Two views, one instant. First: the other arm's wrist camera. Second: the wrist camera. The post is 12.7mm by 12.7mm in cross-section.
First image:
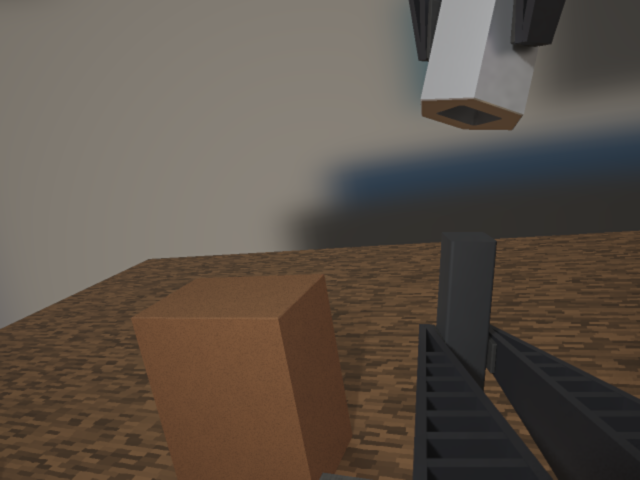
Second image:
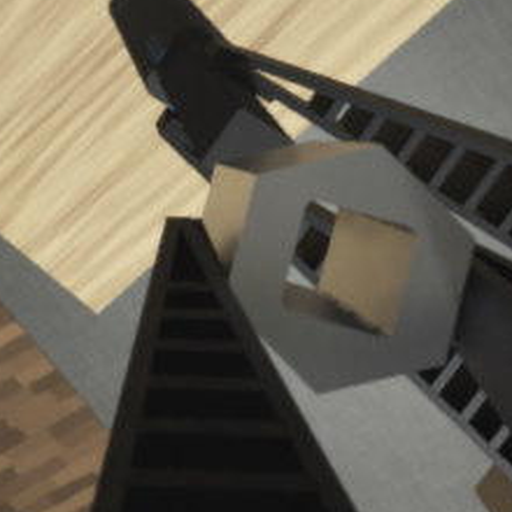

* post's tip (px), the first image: (468, 236)
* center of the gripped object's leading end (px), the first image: (468, 116)
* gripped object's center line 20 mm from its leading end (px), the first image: (484, 43)
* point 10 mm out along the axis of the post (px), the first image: (470, 202)
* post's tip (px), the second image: (249, 154)
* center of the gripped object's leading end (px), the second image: (286, 235)
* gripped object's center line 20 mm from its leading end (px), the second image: (313, 249)
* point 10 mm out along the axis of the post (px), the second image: (261, 172)
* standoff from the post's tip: 33 mm
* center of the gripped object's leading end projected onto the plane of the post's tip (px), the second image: (240, 164)
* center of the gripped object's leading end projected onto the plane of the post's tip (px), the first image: (459, 236)
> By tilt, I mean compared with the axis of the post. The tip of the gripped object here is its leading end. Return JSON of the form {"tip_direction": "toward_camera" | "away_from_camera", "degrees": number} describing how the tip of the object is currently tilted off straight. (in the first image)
{"tip_direction": "toward_camera", "degrees": 15}
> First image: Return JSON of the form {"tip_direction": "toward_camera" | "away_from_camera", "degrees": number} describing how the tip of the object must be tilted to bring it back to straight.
{"tip_direction": "away_from_camera", "degrees": 15}
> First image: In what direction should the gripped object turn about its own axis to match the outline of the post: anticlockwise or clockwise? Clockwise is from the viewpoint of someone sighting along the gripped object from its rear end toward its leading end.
clockwise
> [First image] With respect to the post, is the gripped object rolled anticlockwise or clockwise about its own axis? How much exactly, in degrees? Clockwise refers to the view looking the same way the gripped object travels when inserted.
17° anticlockwise
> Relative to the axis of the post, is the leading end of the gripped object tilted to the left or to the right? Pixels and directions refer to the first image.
left
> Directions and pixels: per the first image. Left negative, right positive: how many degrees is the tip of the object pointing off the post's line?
-8°
